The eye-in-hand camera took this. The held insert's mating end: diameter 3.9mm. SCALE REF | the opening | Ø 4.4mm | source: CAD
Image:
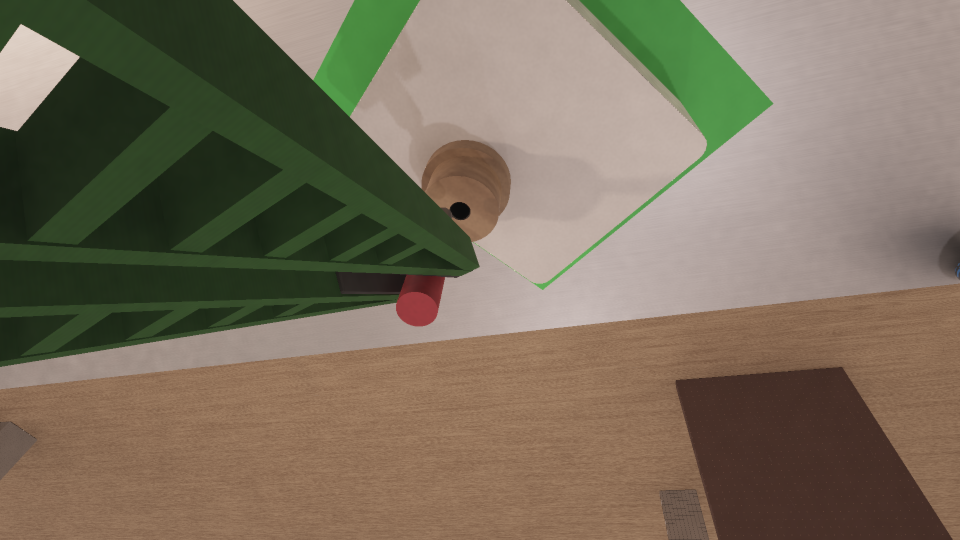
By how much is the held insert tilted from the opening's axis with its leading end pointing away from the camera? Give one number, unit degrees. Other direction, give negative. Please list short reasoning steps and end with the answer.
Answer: If it were straight, the held insert would be seen about 34° from end-on
It's seen about 24° from end-on
Its rear end leans 34 - 24 = 10° toward the camera, so its leading end points away from the camera
=> +10

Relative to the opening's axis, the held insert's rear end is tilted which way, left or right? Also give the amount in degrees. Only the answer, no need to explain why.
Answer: Right, 1 degree

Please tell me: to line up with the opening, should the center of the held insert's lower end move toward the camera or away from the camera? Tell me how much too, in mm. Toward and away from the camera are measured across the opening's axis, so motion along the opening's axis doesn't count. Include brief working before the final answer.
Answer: Leading end at [443, 215], opening at [460, 211]
Gap along the axis ≈ 5.5 mm
Pushed straight in, it lands at [447, 202]
Its miss has a component of 5.1 px toward the camera
Scale that way ≈ 3.8 px/mm
Offset = 5.1 / 3.8 = 1.3 mm
=> Away, 1.3 mm
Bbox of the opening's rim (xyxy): [450, 202, 469, 219]
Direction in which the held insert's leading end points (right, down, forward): [0.04, -0.50, 0.86]
